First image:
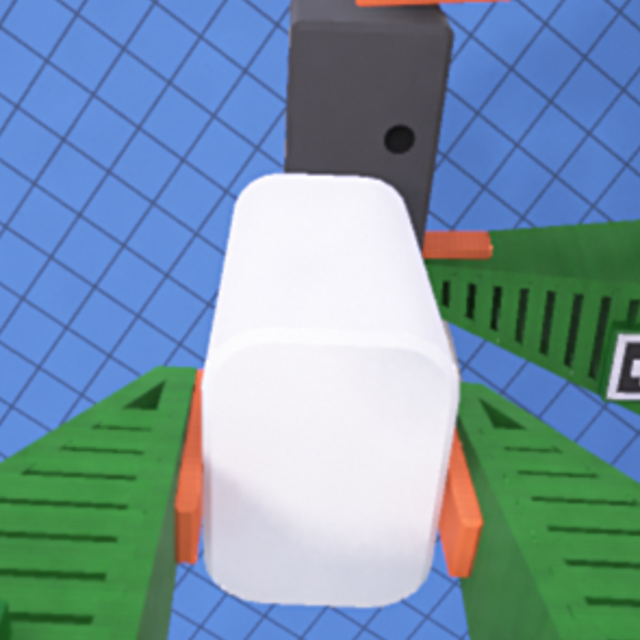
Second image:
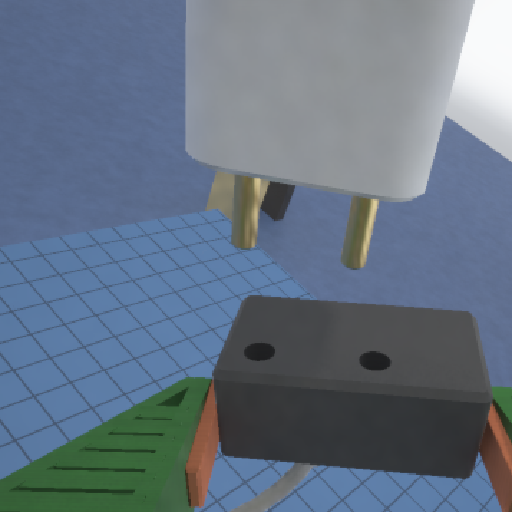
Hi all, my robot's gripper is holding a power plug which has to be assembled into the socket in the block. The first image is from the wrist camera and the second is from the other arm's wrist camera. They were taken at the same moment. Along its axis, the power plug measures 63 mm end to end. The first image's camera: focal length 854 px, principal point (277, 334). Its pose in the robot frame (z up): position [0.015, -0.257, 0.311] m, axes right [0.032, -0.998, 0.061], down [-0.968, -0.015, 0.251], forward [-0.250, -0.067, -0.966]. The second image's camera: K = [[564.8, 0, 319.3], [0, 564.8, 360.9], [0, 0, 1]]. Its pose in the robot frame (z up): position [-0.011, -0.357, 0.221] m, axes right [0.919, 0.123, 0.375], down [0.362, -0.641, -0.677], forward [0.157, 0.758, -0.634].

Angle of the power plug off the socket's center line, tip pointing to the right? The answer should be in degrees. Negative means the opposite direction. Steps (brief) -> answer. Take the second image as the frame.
Tip at (297, 254)
30 mm back along its center line: (323, 61)
If it were straight, that would be at (298, 59)
The difference has a component of 25.4 px to the right
At about 7.14 px/mm, that's 25.4 / 7.14 = 3.6 mm
Its rear end leans asin(3.6 / 30) = 7° that way, so its tip points to the left
Answer: -7
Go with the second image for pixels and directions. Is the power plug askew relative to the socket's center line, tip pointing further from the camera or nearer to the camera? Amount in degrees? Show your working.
If it were straight, the power plug would be seen about 64° from end-on
It's seen about 64° from end-on
Its rear end leans 64 - 64 = 0°
Answer: 0°
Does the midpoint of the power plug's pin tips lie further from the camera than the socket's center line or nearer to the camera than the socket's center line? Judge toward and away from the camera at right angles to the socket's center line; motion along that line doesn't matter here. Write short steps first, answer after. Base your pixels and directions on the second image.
The second image: tip at (297, 254), socket at (316, 356)
The first image: tip at (314, 245), socket at (393, 191)
Let g be the gap along the axis, d the offset away from the second image's camera, and s the offset to the right in the second image
s ≈ -3.4 mm
In the second image it looks 17.3 mm out along the axis: 0.8 g + 0.59 d + 0.01 s = 17.3
In the first image it looks -14.5 mm across the axis (right is positive): -0.98 d + 0.18 s = -14.5
Solving: g = 11.2 mm, d = 14.2 mm
Answer: further
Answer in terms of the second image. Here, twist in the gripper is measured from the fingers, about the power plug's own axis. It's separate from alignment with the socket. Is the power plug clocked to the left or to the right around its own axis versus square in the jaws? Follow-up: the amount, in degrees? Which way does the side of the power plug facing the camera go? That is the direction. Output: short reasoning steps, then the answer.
Across its tip, its midline runs from (231, 242) to (364, 266)
Square in the fingers, that would run from (231, 242) to (364, 267)
So it's rolled about 1° to the right
Answer: right, 1°
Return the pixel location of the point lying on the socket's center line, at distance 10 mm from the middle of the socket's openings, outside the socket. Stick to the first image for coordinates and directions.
(398, 218)
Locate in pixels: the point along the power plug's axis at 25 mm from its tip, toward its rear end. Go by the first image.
(316, 314)
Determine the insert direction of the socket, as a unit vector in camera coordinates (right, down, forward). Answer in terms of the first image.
[0.01, -0.58, 0.81]
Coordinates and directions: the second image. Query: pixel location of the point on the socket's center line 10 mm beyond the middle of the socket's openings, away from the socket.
(318, 303)
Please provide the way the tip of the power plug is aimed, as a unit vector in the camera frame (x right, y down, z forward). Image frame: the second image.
[-0.14, 0.79, 0.60]
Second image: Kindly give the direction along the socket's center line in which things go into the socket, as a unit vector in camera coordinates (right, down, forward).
[-0.03, 0.80, 0.60]
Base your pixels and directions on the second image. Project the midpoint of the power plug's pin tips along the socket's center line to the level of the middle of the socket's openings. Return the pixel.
(297, 310)
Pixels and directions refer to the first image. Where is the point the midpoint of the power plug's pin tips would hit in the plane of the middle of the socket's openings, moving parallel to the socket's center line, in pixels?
(312, 214)
